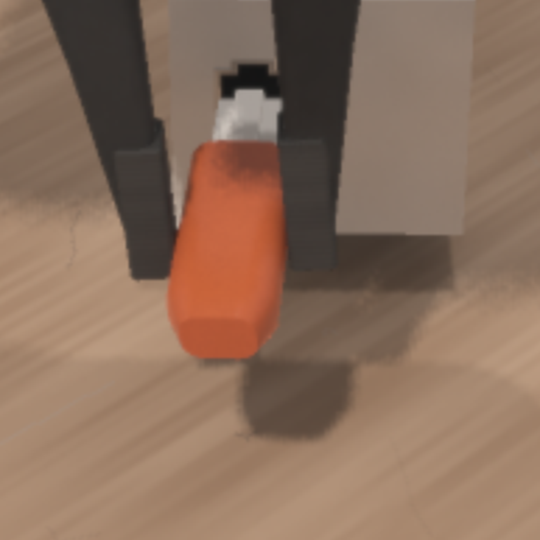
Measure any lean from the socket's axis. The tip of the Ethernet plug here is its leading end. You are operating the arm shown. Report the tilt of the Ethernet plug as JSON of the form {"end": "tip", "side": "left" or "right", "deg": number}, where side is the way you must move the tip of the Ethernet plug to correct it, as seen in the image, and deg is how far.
{"end": "tip", "side": "left", "deg": 6}

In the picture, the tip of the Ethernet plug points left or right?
right

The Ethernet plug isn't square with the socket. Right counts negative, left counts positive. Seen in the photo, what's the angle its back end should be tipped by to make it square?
-6°

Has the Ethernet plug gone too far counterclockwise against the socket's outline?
Yes

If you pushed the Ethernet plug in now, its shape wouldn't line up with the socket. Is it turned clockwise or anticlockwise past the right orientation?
It's turned anticlockwise past it.

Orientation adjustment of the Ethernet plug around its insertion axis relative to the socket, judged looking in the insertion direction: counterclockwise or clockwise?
clockwise

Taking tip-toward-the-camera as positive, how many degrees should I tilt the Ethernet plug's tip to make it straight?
-5 degrees

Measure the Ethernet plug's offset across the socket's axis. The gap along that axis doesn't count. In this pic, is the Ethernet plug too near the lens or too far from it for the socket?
Too near

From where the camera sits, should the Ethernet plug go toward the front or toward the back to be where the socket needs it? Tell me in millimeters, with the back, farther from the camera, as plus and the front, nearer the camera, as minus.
+2 mm

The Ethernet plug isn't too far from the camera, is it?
No, it isn't.
